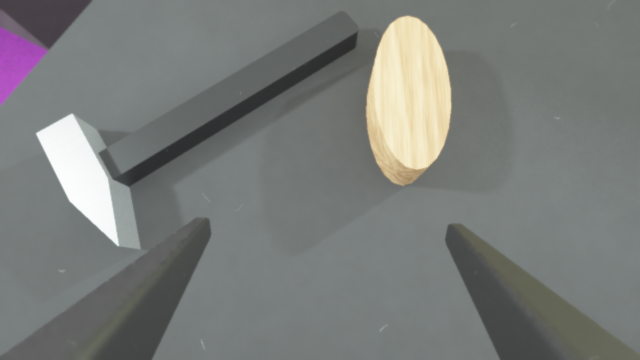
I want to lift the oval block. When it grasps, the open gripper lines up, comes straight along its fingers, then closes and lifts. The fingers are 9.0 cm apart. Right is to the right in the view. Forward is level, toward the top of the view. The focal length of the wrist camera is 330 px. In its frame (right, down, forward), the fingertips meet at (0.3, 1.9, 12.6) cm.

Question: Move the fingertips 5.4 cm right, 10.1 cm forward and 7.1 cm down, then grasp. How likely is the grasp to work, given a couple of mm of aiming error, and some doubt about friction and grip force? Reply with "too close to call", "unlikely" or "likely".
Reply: likely

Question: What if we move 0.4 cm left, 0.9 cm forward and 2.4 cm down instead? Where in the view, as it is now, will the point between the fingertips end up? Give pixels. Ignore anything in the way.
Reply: (318, 217)

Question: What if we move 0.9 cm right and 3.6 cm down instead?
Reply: (344, 239)

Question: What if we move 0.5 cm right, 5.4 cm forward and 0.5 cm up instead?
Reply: (340, 97)

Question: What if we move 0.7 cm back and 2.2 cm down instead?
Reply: (327, 253)

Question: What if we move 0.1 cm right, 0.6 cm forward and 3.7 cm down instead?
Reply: (328, 226)

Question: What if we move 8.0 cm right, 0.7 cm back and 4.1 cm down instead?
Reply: (489, 255)

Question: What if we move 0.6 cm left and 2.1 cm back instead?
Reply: (312, 288)
